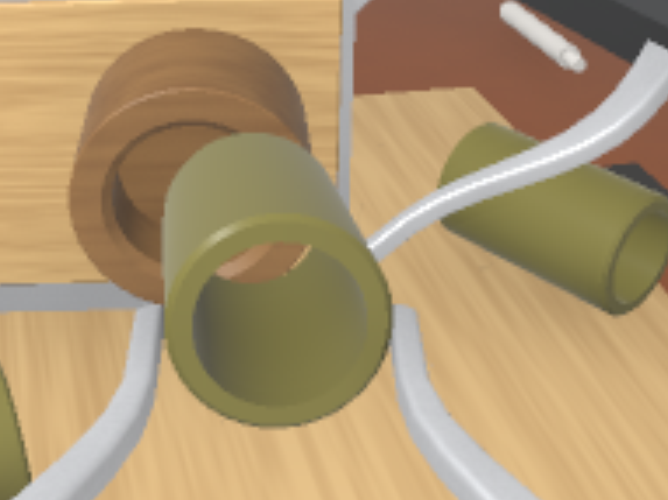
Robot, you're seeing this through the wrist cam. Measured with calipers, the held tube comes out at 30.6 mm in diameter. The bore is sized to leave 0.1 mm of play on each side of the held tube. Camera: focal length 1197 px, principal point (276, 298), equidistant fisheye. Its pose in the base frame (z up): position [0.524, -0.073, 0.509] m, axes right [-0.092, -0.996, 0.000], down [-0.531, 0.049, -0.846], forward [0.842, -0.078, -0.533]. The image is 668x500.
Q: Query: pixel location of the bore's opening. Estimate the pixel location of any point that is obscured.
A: (193, 205)
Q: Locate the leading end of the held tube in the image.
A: (251, 219)
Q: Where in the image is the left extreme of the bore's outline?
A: (111, 205)
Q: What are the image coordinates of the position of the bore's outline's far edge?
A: (194, 275)
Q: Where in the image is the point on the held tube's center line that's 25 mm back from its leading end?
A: (263, 263)
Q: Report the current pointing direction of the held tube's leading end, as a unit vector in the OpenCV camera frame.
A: [-0.09, -0.33, 0.94]
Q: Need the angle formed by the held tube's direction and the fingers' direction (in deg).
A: 13°
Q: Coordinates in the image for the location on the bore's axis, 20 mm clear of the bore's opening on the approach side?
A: (191, 258)
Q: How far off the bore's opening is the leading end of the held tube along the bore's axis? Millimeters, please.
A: 18.1 mm
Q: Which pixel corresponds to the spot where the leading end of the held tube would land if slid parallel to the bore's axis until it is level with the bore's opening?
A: (249, 173)
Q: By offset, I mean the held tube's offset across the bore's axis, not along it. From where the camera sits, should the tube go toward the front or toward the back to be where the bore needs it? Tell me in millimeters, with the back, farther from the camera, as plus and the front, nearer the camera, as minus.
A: +6.6 mm
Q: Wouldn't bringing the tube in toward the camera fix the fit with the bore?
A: No
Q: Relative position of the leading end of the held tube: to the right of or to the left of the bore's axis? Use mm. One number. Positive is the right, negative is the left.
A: +10.6
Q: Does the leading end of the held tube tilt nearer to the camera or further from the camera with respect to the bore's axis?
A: Further
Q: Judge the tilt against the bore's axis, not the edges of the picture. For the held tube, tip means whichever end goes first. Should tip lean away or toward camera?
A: toward
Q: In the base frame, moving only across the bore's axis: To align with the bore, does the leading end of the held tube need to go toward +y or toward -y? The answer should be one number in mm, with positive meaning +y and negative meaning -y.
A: +10.7
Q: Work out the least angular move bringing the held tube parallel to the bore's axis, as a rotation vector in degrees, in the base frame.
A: [-1, -13, -3]
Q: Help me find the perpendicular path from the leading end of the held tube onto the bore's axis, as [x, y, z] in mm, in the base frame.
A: [0.5, 10.7, -6.5]
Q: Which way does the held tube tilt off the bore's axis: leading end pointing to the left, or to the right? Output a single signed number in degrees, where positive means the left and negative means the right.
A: +3
